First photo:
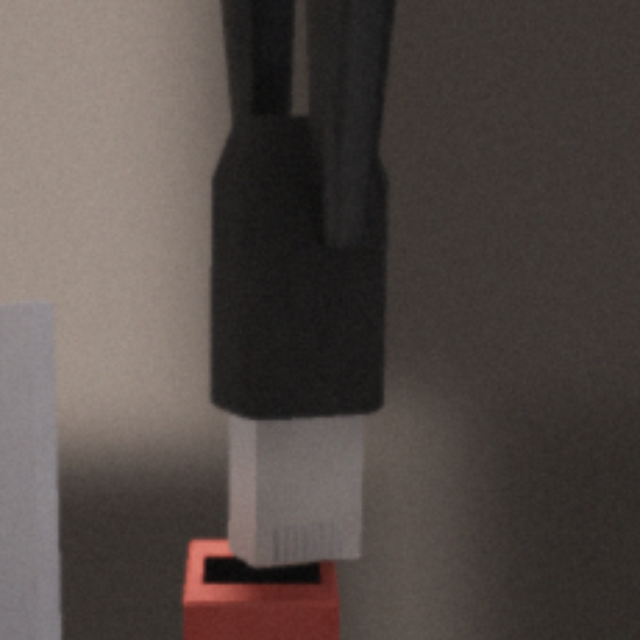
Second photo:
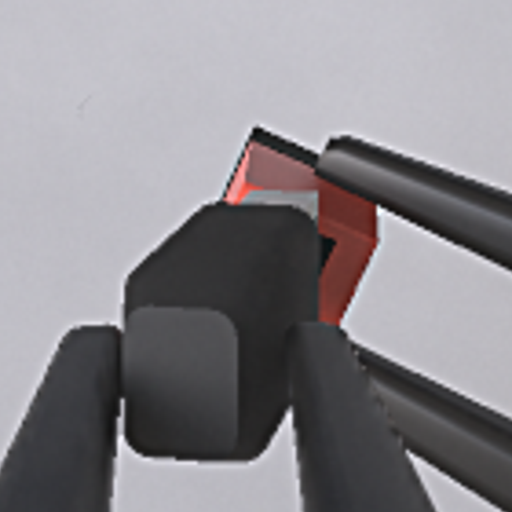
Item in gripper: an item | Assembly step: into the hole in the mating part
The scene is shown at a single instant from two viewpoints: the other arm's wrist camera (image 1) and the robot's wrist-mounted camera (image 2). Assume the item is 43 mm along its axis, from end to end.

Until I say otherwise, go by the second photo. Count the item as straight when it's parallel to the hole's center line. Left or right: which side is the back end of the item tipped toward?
Left
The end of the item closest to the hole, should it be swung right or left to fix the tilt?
It should be swung left.
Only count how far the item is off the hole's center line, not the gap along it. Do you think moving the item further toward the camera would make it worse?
Yes
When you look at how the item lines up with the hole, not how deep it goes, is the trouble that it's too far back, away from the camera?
No
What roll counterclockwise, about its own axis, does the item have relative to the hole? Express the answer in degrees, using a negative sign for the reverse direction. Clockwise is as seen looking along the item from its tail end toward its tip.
24.0
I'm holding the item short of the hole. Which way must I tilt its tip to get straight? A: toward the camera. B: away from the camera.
A
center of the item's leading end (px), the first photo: (294, 555)
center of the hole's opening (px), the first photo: (261, 569)
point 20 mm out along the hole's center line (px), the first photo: (261, 380)
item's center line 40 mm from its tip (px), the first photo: (300, 153)
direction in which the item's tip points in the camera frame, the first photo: [-0.01, 0.99, 0.15]
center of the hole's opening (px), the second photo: (280, 279)
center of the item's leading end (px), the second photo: (285, 250)
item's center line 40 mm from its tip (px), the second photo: (190, 370)
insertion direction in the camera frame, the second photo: [0.06, -0.14, 0.99]
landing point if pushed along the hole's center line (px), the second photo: (285, 246)
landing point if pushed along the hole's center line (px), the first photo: (294, 565)
